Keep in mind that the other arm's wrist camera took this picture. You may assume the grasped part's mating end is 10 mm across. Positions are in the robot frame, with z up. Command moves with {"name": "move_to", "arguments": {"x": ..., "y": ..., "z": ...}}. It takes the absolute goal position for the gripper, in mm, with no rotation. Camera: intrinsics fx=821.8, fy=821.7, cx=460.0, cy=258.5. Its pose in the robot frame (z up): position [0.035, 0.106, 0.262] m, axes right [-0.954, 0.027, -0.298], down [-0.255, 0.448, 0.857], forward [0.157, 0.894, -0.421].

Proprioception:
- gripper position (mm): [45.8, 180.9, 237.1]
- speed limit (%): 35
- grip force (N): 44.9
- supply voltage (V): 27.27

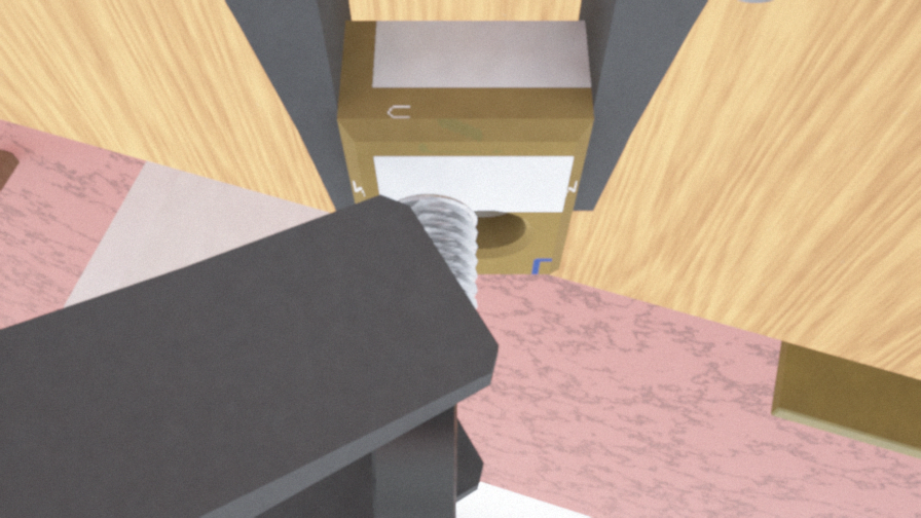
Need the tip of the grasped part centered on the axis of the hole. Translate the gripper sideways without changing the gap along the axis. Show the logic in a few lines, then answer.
Now at [45.8, 180.9, 237.1]
Move by [-5.7, 20.3, -1.3]
x: 45.8 - 5.7 = 40.1
y: 180.9 + 20.3 = 201.2
z: 237.1 - 1.3 = 235.8
Answer: {"name": "move_to", "arguments": {"x": 40.1, "y": 201.2, "z": 235.8}}
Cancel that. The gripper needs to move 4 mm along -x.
{"name": "move_to", "arguments": {"x": 41.8, "y": 180.9, "z": 237.1}}
